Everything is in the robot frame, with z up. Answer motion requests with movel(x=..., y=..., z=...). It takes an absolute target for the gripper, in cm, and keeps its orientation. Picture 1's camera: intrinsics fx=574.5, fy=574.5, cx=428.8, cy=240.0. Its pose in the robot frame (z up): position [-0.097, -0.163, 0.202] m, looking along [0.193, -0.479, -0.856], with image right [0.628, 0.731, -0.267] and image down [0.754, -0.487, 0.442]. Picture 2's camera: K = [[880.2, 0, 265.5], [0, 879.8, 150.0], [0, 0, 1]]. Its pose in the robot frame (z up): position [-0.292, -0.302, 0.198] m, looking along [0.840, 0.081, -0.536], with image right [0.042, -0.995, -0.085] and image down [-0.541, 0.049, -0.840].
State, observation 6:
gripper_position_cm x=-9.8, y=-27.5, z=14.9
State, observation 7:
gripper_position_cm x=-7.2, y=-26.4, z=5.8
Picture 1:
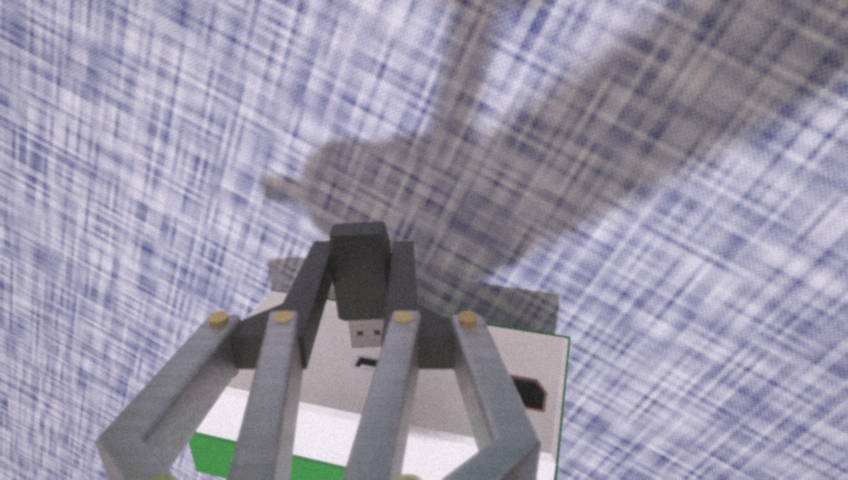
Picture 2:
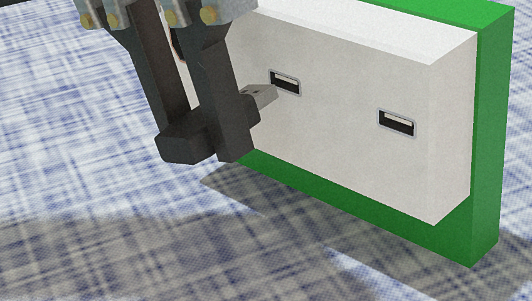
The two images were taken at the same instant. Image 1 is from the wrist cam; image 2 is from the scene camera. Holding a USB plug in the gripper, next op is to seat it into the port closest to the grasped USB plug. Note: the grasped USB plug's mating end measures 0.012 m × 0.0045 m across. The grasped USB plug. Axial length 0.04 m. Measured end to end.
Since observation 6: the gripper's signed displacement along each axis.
x=2.6, y=1.1, z=-9.1
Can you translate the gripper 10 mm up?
movel(x=-7.2, y=-26.4, z=6.8)
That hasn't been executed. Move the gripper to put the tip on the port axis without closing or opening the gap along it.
movel(x=-7.2, y=-26.4, z=5.6)
